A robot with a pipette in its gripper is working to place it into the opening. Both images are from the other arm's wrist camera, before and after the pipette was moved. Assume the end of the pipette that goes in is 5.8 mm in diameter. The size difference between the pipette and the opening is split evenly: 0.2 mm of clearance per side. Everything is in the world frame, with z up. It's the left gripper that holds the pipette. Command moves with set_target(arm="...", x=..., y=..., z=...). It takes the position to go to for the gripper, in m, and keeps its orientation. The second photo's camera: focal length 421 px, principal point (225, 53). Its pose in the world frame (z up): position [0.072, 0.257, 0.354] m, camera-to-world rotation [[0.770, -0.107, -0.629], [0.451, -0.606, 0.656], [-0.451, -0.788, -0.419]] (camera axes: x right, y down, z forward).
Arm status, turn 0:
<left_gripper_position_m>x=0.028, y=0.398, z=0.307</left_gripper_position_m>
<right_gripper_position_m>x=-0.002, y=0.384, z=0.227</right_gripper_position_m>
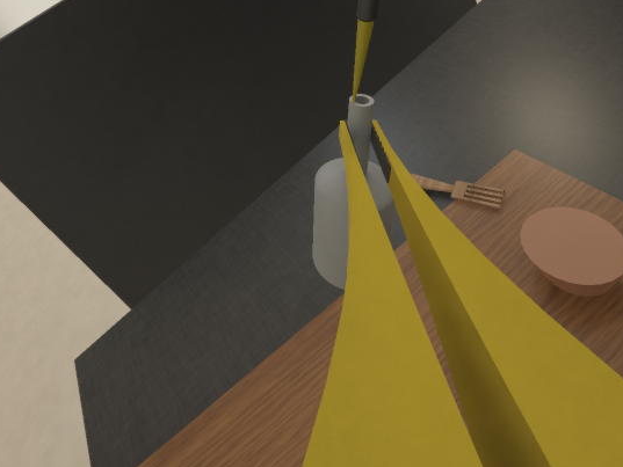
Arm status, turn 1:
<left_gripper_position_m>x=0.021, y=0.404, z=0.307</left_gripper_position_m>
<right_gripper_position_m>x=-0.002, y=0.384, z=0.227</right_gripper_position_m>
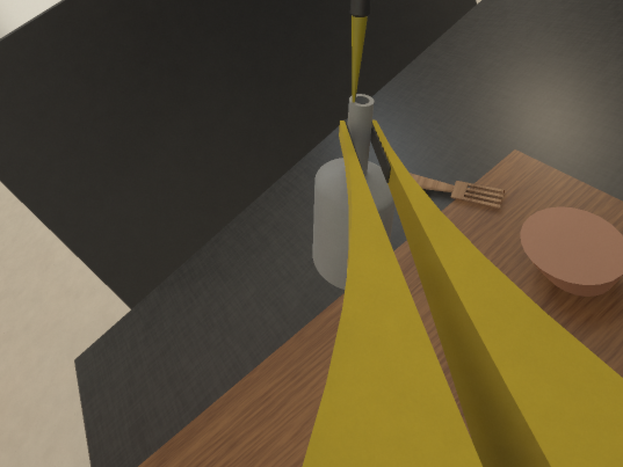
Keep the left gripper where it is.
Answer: set_target(arm="left", x=0.021, y=0.404, z=0.307)
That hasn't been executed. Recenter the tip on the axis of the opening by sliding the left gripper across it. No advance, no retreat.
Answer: set_target(arm="left", x=0.023, y=0.407, z=0.306)
